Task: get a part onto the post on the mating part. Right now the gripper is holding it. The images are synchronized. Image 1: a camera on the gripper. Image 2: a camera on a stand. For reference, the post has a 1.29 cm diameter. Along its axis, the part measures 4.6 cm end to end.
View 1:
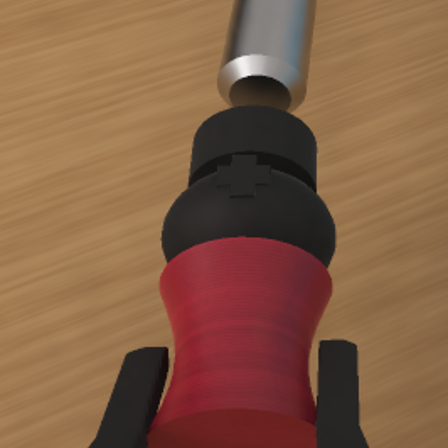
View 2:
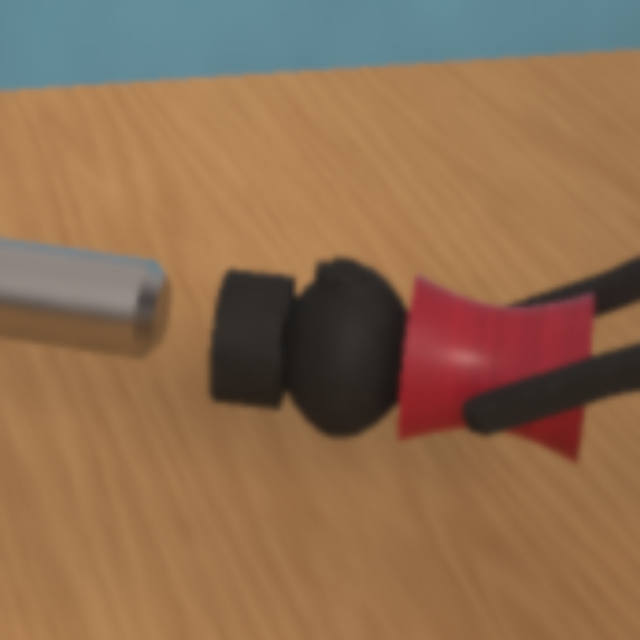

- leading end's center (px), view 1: [255, 146]
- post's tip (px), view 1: [260, 97]
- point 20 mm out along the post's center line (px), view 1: [242, 205]
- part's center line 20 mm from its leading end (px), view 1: [248, 263]
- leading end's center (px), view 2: [220, 334]
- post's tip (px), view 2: [162, 312]
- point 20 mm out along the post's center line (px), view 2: [316, 334]
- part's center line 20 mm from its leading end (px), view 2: [377, 353]
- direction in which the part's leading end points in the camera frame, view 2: [-0.98, -0.10, 0.16]
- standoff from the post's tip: 7.7 mm
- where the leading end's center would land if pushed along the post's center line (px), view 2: [162, 326]
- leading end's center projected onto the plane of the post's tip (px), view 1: [261, 107]

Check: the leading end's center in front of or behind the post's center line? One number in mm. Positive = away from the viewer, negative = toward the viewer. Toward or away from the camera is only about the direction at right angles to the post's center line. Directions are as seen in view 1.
2.0

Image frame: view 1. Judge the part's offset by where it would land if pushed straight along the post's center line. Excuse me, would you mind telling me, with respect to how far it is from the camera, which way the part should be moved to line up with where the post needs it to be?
Nearer the camera

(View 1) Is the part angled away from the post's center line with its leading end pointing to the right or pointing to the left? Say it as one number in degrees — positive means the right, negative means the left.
-4

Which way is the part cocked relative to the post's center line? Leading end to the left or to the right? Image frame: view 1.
left

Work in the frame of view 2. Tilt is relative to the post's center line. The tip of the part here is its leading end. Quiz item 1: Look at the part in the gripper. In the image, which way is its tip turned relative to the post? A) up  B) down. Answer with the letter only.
B

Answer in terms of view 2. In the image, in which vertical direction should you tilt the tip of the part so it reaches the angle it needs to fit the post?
Up
